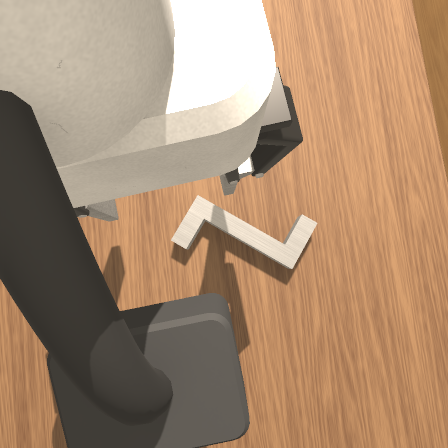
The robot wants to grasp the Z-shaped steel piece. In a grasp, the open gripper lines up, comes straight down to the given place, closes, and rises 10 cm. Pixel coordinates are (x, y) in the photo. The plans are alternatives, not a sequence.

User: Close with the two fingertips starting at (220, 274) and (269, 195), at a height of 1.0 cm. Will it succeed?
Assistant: Yes

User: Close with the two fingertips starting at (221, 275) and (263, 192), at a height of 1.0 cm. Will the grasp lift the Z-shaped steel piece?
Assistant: Yes.

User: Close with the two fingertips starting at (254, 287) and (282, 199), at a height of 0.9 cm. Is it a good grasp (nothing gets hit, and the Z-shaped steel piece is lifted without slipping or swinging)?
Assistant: Yes
